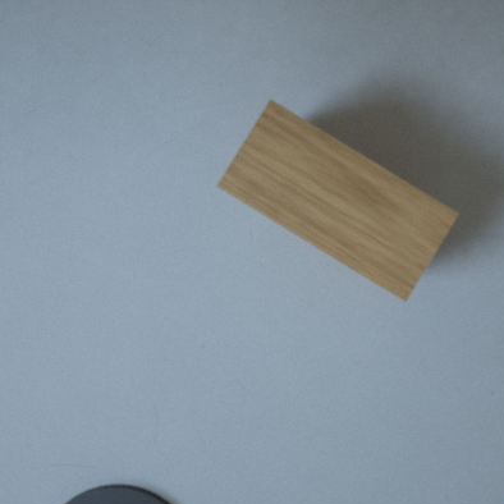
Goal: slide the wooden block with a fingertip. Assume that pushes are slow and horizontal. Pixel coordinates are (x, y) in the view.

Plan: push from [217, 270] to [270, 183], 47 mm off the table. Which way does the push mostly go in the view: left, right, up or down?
up

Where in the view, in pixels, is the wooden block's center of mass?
[337, 202]

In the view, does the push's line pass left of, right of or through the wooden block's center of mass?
Left of it

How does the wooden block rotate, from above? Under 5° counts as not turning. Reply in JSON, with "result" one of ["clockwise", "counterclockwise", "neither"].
{"result": "clockwise"}
